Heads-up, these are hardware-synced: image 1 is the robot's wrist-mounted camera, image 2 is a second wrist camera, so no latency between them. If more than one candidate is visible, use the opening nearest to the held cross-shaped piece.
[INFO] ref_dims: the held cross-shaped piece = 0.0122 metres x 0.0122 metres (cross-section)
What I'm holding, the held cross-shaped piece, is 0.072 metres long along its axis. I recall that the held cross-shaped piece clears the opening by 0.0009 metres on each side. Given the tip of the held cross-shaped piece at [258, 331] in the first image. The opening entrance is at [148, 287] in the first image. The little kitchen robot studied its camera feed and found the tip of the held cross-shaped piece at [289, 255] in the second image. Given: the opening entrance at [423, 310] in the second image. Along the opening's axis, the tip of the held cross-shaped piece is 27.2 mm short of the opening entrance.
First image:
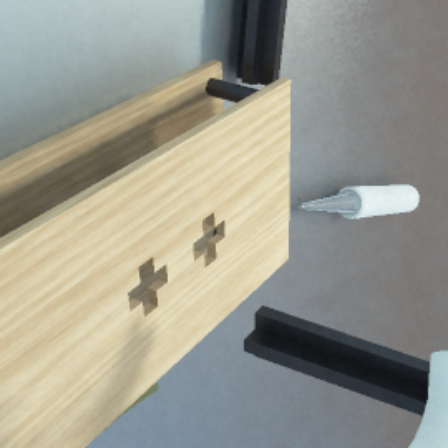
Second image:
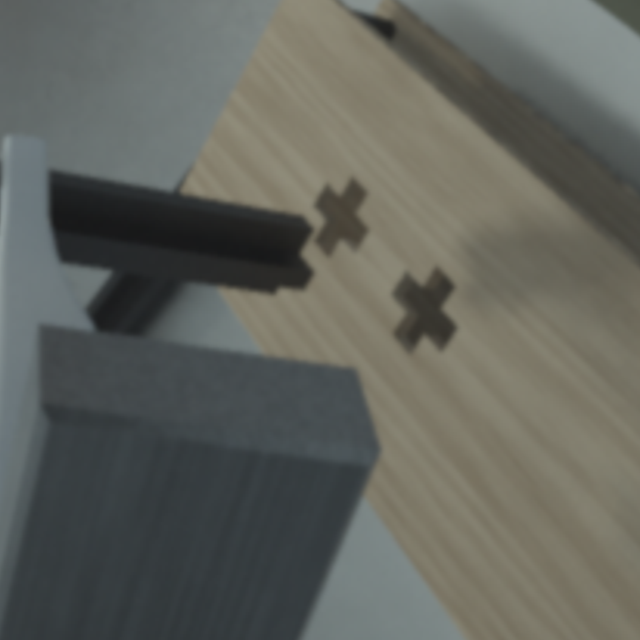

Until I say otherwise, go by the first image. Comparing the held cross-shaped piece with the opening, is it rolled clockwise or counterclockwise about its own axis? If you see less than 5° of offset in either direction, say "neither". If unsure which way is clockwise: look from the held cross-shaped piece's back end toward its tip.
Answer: neither

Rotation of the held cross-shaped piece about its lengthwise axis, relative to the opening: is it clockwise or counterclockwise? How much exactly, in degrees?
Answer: clockwise, 1°

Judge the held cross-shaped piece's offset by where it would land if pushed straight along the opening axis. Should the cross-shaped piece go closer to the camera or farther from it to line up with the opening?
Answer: Closer

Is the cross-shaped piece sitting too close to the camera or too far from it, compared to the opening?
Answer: Too far

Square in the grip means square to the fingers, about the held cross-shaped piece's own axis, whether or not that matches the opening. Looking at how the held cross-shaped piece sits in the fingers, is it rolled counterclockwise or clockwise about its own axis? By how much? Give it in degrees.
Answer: 0°
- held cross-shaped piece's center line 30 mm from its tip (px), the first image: [378, 372]
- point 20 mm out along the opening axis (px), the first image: [223, 313]
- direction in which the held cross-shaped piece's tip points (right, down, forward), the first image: [-0.92, -0.30, 0.25]
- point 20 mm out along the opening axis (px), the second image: [323, 295]
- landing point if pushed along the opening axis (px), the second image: [426, 278]
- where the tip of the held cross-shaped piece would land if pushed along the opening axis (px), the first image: [157, 295]
